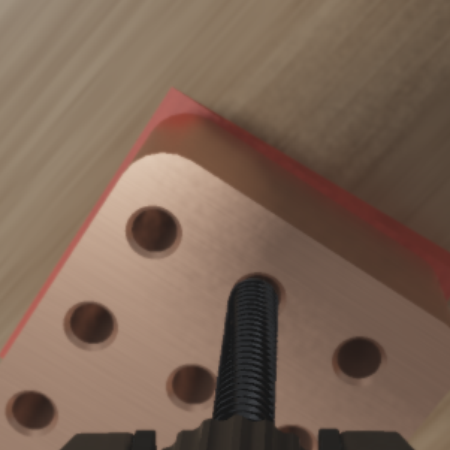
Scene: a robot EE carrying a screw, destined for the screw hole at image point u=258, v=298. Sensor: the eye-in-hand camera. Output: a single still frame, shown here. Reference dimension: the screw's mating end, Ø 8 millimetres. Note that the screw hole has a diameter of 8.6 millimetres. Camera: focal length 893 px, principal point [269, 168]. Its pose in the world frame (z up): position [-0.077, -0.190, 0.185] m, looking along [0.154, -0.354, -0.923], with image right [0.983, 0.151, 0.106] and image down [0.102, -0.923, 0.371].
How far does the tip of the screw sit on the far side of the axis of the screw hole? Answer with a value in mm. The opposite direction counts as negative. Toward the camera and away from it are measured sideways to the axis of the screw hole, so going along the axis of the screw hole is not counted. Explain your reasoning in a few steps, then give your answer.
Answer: Tip at [253, 299], screw hole at [258, 298]
Gap along the axis ≈ 26.8 mm
Pushed straight in, it lands at [261, 237]
Its miss has a component of 60.2 px toward the camera
Scale that way ≈ 4.96 px/mm
Offset = 60.2 / 4.96 = 12.1 mm
So: -12.1
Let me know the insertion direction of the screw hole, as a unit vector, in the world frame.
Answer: [0.15, -0.07, -0.99]
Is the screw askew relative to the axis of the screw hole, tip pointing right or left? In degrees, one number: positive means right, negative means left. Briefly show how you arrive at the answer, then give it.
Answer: Tip at [253, 299]
30 mm back along its center line: [244, 412]
If it were straight, that would be at [240, 402]
The difference has a component of 4.4 px right
At about 8.06 px/mm, that's 4.4 / 8.06 = 0.5 mm
Its rear end leans asin(0.5 / 30) = 1° that way, so its tip points left
So: -1
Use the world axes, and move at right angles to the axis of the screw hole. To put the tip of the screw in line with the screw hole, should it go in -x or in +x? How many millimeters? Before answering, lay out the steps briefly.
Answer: Move right ≈ 0.8 mm, along [0.99, 0.04, 0.15]
Move away from the camera ≈ 12.2 mm, along [0.03, -1.00, 0.08]
x: 0.8 × 0.99 + 12.2 × 0.03 = 1.2 mm
So: 1.2 mm +x
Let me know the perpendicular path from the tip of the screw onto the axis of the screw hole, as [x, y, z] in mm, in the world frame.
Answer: [1.2, -12.1, 1.1]
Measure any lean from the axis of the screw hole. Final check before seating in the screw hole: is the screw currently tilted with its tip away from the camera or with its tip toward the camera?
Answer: It is tilted with its tip 3° toward the camera.
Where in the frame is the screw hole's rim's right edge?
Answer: [281, 300]
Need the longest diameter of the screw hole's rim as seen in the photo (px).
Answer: 45
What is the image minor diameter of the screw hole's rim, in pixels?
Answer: 41
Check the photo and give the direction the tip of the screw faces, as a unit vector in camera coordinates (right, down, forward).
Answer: [0.02, -0.33, 0.94]
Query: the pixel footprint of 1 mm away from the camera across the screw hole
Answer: 4.9
